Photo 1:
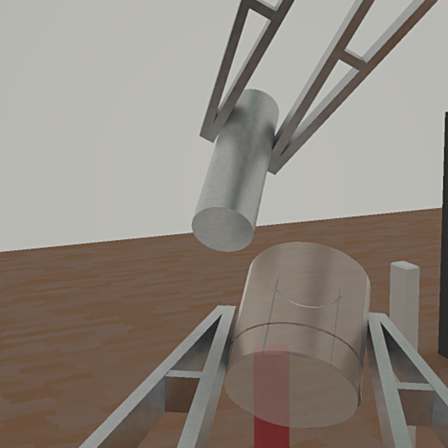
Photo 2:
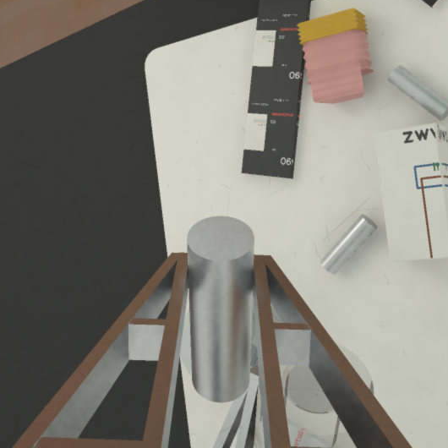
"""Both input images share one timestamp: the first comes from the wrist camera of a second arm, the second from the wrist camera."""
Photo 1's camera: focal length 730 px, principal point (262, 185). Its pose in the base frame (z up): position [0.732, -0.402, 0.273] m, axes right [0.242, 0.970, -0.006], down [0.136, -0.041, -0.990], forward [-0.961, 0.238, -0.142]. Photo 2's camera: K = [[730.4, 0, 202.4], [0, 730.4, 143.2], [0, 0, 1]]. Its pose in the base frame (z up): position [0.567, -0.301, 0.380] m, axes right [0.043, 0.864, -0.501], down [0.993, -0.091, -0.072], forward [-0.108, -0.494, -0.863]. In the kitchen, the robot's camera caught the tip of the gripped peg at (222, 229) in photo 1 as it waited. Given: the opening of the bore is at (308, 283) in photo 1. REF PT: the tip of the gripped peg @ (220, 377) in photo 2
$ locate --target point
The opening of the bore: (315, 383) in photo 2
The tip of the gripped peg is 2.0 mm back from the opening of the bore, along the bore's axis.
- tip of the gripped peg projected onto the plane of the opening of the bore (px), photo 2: (220, 383)
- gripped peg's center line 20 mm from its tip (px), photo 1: (240, 162)
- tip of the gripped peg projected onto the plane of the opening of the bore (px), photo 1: (220, 237)
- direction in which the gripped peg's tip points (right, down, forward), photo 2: [0.01, 0.83, 0.56]
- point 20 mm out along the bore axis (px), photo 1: (320, 210)
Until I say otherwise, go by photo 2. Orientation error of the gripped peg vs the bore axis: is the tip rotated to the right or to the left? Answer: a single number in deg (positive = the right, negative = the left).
1
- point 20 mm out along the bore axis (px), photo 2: (325, 319)
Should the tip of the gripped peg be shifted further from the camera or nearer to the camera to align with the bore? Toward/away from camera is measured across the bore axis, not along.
further
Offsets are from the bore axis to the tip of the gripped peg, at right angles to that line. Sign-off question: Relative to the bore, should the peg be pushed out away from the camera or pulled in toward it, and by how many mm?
Out away from the camera, 2.9 mm
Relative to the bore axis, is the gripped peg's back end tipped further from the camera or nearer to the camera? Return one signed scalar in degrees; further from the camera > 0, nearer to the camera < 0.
2
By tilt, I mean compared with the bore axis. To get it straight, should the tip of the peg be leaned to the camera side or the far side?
Lean it 2° to the far side.
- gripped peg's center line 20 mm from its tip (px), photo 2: (220, 309)
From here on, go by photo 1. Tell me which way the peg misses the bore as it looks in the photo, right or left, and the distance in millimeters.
Left, 18.3 millimeters
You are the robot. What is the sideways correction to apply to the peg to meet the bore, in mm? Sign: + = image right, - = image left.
+18.3 mm
